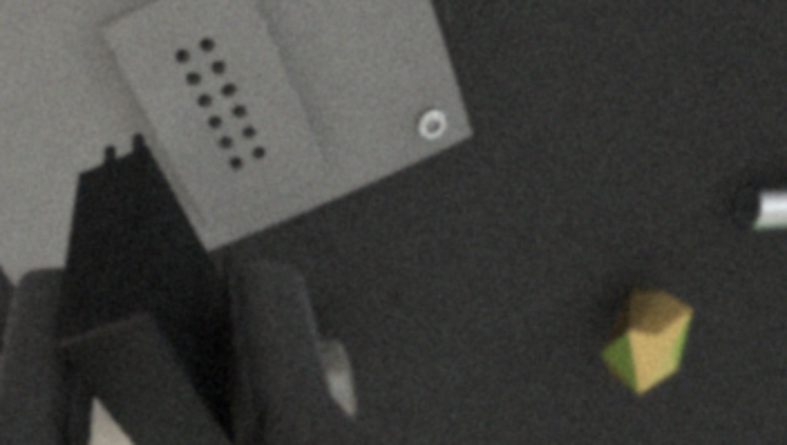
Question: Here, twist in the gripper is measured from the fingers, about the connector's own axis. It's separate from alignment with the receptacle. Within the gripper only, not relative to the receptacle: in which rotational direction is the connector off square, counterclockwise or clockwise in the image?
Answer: Counterclockwise
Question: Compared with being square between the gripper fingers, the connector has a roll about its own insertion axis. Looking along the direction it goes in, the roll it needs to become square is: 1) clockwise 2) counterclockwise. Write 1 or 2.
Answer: 1
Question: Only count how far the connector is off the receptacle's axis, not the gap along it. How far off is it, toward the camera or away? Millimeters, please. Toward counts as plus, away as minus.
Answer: -4.1 mm
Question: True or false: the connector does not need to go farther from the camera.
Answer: True
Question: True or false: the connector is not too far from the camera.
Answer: False
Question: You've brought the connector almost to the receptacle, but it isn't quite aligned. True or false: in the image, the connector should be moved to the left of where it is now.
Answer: False
